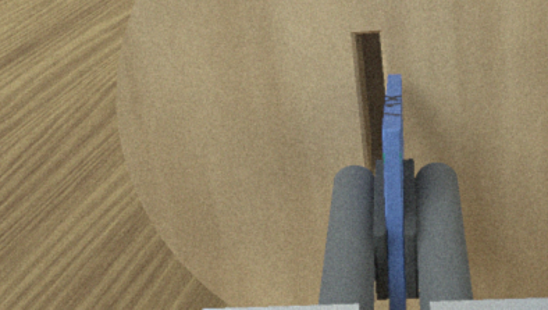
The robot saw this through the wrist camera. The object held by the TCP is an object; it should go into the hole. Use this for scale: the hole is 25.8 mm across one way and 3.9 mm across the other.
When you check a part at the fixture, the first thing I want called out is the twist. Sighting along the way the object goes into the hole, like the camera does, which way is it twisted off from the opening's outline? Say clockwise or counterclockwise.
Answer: clockwise
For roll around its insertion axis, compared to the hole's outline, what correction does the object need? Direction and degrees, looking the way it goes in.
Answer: Counterclockwise 3°
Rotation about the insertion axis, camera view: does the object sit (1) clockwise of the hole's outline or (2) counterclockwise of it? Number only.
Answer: 1
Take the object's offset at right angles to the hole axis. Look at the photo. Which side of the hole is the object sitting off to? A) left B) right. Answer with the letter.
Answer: B
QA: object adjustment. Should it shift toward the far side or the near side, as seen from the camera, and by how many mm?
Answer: Near side, 4.4 mm
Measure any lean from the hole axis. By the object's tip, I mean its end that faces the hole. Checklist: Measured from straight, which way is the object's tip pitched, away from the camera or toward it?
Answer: The tip is pitched 13° away from the camera.
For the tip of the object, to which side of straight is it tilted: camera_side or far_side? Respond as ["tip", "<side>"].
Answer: ["tip", "far_side"]
